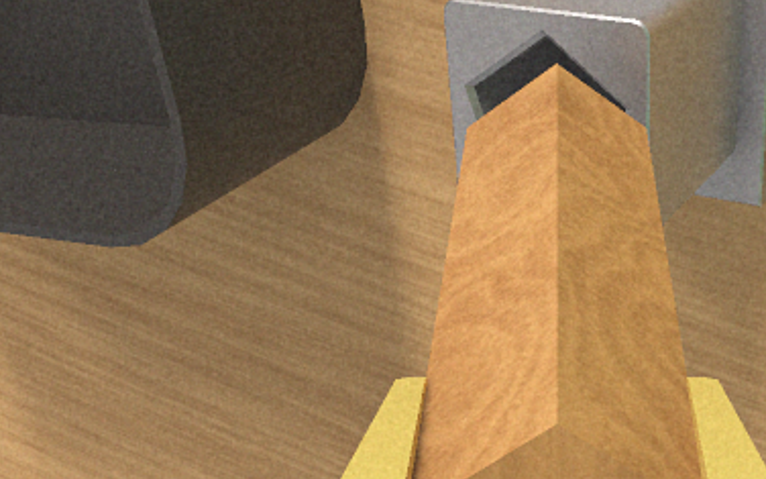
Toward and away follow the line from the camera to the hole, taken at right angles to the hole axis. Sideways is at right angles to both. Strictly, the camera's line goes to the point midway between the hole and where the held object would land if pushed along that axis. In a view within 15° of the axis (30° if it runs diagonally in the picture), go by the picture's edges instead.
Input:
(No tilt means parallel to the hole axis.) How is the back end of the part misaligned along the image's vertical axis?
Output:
Tilted down
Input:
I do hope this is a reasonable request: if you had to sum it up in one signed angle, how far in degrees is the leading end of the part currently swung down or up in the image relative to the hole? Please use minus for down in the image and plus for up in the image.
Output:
+16.5°
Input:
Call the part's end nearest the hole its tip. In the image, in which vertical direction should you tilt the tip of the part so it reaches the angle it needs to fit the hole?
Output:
Down
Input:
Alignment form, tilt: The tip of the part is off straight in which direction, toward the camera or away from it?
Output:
The tip is off straight by 21.6° away from the camera.
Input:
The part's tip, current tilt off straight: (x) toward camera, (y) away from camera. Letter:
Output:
y
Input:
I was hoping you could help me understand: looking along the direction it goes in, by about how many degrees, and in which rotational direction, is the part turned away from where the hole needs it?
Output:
1.7° clockwise
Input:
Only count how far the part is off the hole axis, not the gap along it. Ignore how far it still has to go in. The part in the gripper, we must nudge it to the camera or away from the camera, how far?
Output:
Away from the camera, 7.1 mm.
